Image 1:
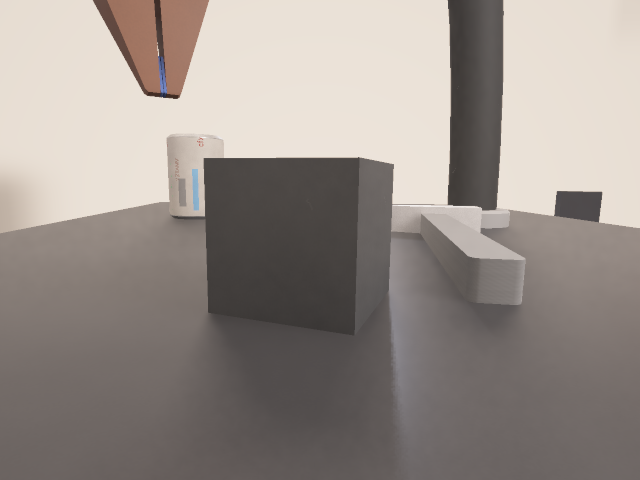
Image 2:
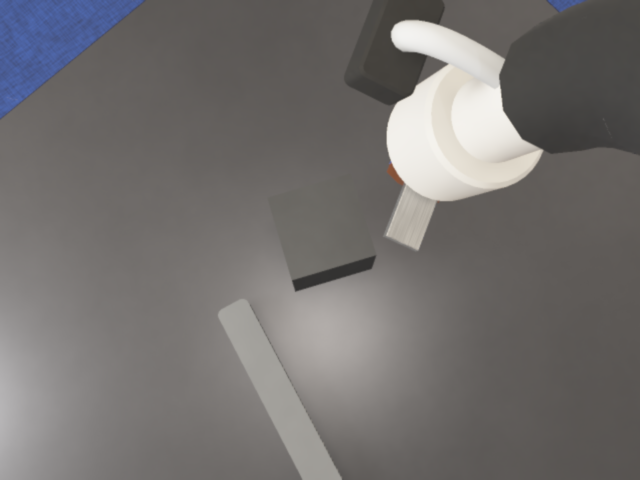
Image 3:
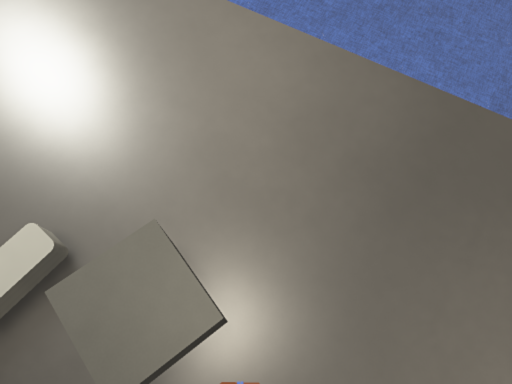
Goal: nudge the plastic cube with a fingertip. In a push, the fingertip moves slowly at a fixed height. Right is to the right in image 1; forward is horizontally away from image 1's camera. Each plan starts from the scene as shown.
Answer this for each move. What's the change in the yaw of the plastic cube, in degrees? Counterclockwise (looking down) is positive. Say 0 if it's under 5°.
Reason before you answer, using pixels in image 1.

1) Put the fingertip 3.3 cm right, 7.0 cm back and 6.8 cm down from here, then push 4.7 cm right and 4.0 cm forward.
Center of mass: [308, 232]
Path: [195, 297] to [352, 267]
Looking along the push, its line passes 3.4 cm right of the center of mass.
Pushing on the right turns it counterclockwise.
Answer: 42

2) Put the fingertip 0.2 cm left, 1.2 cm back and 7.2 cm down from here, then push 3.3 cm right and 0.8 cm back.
Center of mass: [308, 232]
Path: [156, 265] to [229, 270]
Looking along the push, its line passes 2.7 cm right of the center of mass.
Pushing on the right turns it counterclockwise.
Answer: 7

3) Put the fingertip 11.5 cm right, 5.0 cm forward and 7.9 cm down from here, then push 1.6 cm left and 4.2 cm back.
Center of mass: [308, 232]
Path: [400, 256] to [384, 273]
Looking along the push, its line passes 3.1 cm left of the center of mass.
Pushing on the left turns it clockwise.
Answer: -15

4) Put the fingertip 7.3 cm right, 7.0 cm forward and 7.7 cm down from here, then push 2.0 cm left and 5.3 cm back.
Center of mass: [308, 232]
Path: [327, 246] to [288, 264]
Looking along the push, its line passes 1.5 cm right of the center of mass.
Pushing on the right turns it counterclockwise.
Answer: 29

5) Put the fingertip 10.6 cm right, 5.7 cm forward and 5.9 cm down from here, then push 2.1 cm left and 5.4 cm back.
Center of mass: [308, 232]
Path: [383, 221] to [357, 233]
Looking along the push, its line passes 2.0 cm left of the center of mass.
Pushing on the left turns it clockwise.
Answer: -14
